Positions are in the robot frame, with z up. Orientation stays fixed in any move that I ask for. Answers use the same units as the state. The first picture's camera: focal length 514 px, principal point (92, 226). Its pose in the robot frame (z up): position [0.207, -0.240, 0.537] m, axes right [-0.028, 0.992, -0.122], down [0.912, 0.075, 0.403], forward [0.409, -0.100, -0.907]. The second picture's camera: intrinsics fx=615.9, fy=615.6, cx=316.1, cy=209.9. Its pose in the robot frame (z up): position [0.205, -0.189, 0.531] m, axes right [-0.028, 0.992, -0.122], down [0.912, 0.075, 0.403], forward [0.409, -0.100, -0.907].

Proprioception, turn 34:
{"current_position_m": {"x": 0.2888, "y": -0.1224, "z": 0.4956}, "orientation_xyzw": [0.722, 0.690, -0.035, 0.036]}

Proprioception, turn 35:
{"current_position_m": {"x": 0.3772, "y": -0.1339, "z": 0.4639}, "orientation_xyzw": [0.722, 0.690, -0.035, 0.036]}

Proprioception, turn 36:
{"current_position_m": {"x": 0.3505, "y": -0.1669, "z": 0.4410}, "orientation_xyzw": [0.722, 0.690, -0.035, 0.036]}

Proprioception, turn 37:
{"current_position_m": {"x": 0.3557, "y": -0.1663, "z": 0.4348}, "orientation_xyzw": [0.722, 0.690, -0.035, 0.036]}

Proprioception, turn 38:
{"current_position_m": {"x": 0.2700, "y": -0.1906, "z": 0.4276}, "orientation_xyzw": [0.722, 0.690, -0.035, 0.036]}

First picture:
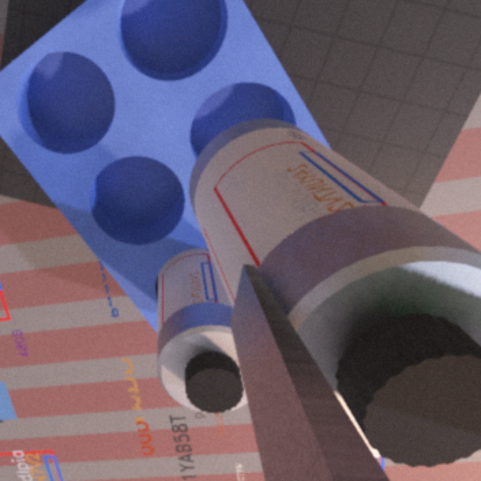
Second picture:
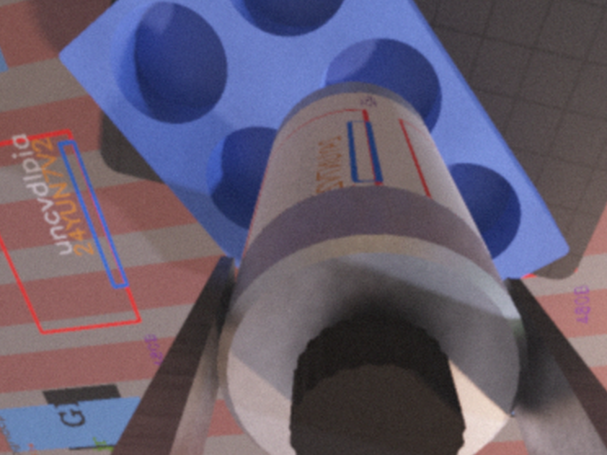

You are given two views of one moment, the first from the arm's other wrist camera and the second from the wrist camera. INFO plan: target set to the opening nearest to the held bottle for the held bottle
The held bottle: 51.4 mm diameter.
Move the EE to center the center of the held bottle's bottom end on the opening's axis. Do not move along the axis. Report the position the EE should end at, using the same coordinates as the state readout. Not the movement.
{"x": 0.2703, "y": -0.1841, "z": 0.4276}

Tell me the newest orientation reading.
[0.722, 0.690, -0.035, 0.036]

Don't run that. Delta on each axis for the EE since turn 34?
{"x": -0.0188, "y": -0.0682, "z": -0.0680}
